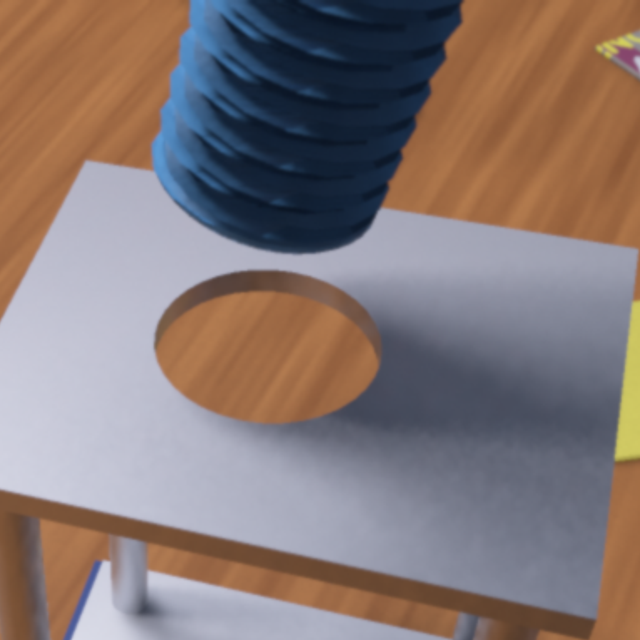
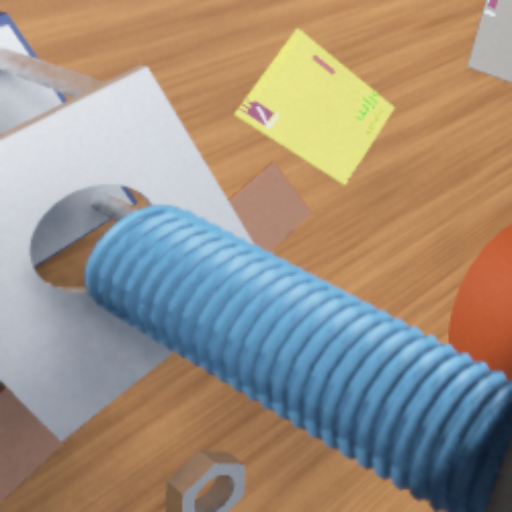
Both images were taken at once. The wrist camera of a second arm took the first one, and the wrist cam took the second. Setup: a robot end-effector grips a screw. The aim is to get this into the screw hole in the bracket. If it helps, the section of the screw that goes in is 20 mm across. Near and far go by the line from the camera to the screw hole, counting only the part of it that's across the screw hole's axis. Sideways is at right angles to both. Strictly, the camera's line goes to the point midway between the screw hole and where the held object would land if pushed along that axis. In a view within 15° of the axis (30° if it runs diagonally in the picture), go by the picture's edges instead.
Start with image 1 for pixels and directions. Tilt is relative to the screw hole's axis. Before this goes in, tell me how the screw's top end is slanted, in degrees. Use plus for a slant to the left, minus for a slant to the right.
-12.9°
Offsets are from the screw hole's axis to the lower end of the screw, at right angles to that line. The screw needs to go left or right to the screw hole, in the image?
Right
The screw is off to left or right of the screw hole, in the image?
Left
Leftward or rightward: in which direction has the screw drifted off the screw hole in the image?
Leftward
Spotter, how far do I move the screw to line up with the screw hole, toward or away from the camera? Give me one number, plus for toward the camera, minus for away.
+1.0 mm
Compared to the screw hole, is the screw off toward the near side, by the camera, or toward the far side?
Toward the far side, 1.0 mm.
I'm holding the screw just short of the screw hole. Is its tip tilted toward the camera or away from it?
Toward the camera.
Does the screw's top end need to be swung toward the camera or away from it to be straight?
The top end needs to be swung toward the camera.
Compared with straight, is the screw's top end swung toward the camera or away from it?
The top end is swung away from the camera.
